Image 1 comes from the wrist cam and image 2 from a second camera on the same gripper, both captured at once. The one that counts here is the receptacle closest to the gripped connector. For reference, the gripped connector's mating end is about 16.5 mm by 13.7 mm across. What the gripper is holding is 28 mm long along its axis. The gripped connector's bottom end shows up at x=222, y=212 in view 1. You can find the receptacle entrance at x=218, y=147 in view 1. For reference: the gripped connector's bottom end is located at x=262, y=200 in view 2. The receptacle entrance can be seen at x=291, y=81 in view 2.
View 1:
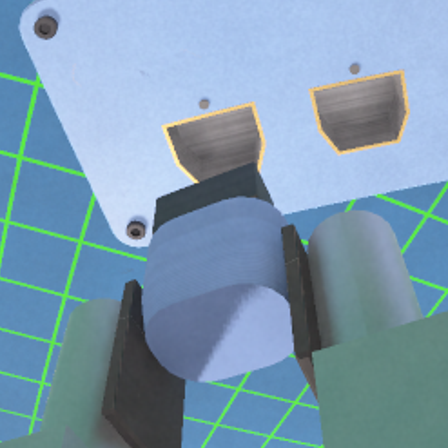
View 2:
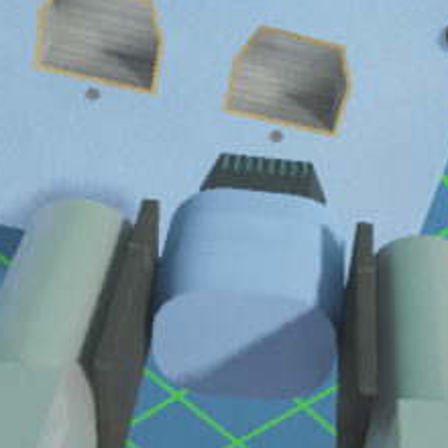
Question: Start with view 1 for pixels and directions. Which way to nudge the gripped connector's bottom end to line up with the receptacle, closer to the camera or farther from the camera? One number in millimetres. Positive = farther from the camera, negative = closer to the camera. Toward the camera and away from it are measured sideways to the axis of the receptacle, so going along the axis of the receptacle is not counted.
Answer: 3.8
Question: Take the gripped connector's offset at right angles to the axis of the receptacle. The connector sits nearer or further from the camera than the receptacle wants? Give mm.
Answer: Nearer, 3.8 mm.
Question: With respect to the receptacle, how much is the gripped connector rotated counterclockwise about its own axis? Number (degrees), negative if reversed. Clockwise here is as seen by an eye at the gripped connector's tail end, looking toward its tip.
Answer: 8
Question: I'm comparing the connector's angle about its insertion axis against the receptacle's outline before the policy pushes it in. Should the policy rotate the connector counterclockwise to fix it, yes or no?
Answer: No.
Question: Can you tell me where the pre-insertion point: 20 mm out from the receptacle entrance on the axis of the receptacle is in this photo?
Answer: x=218, y=202
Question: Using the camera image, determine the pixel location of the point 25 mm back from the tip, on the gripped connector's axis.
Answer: x=222, y=321
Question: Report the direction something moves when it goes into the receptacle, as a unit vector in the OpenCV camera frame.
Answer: [-0.01, -0.70, 0.71]
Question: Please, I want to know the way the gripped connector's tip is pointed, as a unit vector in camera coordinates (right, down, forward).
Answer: [-0.01, -0.70, 0.71]
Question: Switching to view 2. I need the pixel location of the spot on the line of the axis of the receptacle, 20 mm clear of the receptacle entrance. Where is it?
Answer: x=284, y=147
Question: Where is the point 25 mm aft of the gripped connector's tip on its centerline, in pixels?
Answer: x=246, y=329
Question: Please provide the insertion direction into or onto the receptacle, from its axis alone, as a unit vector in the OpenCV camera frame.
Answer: [-0.01, -0.58, 0.82]
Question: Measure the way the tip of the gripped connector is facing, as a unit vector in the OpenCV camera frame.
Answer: [-0.01, -0.58, 0.82]
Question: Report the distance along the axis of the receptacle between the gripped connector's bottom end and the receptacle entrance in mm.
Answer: 28.6 mm
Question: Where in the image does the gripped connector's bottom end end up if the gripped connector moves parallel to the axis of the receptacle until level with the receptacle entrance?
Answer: x=275, y=98
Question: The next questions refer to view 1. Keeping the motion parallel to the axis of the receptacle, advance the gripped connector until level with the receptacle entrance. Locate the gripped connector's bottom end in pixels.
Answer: x=221, y=130
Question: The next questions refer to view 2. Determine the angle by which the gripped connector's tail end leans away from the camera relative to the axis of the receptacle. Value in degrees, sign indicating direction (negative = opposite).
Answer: 0
